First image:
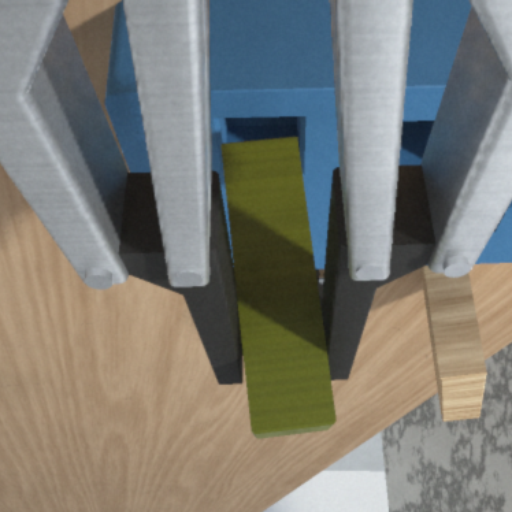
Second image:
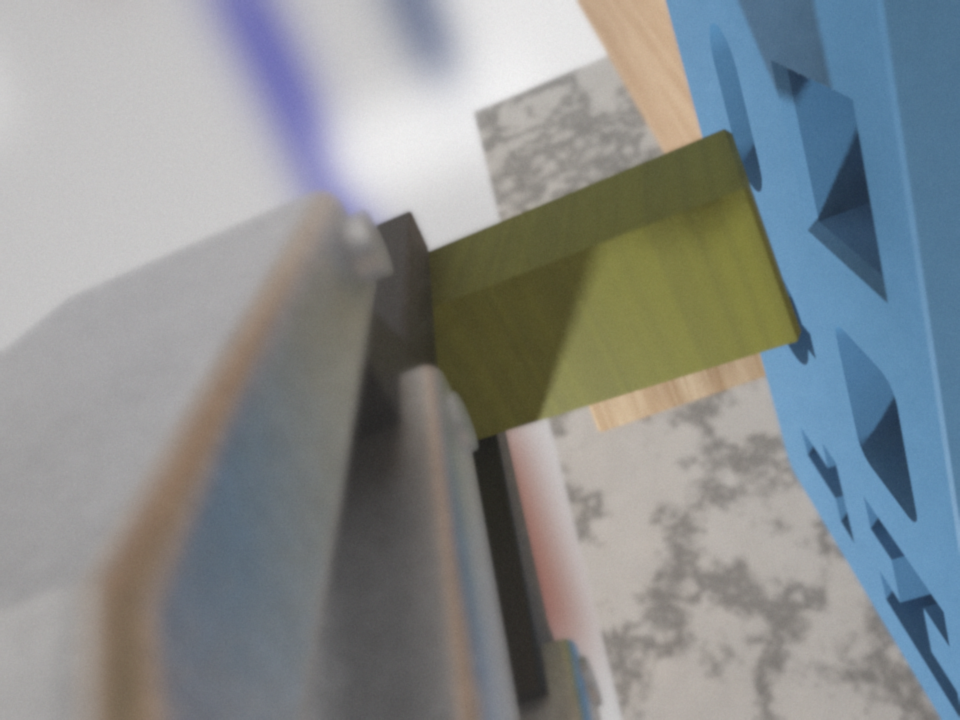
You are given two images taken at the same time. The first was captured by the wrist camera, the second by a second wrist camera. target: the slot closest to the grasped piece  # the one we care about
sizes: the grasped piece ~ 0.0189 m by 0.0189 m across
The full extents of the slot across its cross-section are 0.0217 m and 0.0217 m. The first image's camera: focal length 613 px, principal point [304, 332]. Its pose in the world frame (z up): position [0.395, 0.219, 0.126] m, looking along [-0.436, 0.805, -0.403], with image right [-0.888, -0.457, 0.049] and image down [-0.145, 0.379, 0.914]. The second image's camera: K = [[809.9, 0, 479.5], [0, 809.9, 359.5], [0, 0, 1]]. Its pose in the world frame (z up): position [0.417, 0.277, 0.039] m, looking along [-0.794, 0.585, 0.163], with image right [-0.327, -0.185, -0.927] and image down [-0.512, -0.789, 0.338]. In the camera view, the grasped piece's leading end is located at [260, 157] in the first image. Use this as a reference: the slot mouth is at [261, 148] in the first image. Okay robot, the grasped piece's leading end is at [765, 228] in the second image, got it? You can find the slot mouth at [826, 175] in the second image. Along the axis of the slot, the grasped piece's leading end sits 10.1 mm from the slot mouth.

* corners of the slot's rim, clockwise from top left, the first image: [218, 121], [300, 119], [299, 172], [226, 174]
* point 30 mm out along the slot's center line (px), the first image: [264, 239]
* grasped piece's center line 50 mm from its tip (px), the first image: [282, 343]
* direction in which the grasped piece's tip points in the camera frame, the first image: [-0.13, -0.97, 0.22]
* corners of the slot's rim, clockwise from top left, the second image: [776, 71], [849, 108], [881, 289], [809, 224]
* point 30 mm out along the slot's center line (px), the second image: [587, 265]
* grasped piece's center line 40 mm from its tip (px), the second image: [455, 340]
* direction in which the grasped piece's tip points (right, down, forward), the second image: [0.88, -0.31, -0.36]
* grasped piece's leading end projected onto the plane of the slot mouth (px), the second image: [855, 195]
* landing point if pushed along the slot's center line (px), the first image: [259, 127]
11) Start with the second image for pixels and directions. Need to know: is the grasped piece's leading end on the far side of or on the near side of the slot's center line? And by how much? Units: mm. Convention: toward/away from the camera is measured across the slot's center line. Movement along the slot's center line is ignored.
near side, 7.6 mm
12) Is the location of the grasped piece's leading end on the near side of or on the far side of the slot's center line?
near side
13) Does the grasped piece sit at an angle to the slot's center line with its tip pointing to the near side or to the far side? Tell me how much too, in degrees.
near side, 12°
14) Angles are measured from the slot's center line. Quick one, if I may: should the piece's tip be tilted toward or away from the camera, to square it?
Away
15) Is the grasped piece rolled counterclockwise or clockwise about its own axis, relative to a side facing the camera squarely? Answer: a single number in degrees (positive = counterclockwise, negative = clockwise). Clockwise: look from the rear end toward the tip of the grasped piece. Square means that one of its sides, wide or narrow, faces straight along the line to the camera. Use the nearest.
-26
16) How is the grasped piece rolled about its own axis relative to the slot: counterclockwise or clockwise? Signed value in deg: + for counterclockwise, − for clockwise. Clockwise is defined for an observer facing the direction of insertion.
0
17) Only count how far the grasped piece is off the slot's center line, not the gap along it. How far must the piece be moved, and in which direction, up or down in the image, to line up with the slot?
3.3 mm up
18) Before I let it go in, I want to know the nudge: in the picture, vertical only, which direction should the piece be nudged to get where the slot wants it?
Up
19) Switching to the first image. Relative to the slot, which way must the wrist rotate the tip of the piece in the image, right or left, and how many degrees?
Right, 5 degrees
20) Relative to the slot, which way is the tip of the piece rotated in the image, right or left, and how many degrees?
Left, 5 degrees
